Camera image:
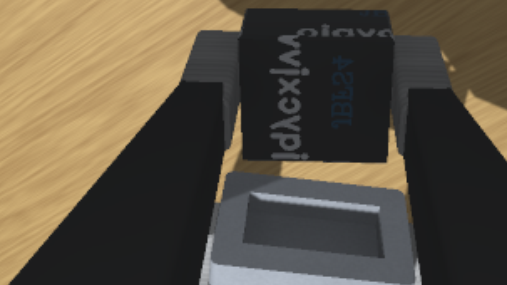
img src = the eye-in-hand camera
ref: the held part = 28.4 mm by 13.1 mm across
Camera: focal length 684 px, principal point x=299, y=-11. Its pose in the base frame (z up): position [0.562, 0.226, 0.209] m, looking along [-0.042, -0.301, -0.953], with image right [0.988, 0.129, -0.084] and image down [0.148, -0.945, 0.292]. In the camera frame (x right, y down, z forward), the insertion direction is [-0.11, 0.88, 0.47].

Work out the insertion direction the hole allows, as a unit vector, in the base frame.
[0.00, -0.98, -0.18]

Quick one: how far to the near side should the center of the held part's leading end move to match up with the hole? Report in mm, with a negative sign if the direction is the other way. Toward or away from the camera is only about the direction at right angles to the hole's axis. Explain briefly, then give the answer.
Leading end at x=315, y=144, hole at x=314, y=223
Gap along the axis ≈ 20.5 mm
Pushed straight in, it lands at x=303, y=216
Its miss has a component of 5.3 px to the far side
Scale that way ≈ 3.5 px/mm
Offset = 5.3 / 3.5 = 1.5 mm
So: 1.5

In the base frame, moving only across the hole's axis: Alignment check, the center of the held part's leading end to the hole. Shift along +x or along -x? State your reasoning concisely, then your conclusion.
Move right ≈ 2.6 mm, along [1.00, -0.01, 0.03]
Move to the far side ≈ -1.5 mm, along [0.03, 0.18, -0.98]
x: 2.6 × 1.0 + -1.5 × 0.03 = 2.6 mm
So: +x

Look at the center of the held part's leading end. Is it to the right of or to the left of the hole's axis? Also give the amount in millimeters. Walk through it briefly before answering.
Leading end at x=315, y=144, hole at x=314, y=223
Gap along the axis ≈ 20.5 mm
Pushed straight in, it lands at x=303, y=216
Its miss has a component of 11.8 px left
Scale that way ≈ 4.6 px/mm
Offset = 11.8 / 4.6 = 2.6 mm
So: left, 2.6 mm

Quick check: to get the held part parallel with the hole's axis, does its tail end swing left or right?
right

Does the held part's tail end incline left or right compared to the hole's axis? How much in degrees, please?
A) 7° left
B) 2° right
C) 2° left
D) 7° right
A

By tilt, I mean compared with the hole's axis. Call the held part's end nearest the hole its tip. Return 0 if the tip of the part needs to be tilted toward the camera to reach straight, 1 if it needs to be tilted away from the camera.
1

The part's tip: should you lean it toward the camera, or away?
away
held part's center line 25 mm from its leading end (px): x=316, y=34
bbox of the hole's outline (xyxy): [242, 191, 384, 258]
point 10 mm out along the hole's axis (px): x=320, y=189
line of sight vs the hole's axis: 44°
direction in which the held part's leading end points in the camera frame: [0.00, 0.93, 0.38]
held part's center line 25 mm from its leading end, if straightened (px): x=331, y=41
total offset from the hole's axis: 3.0 mm
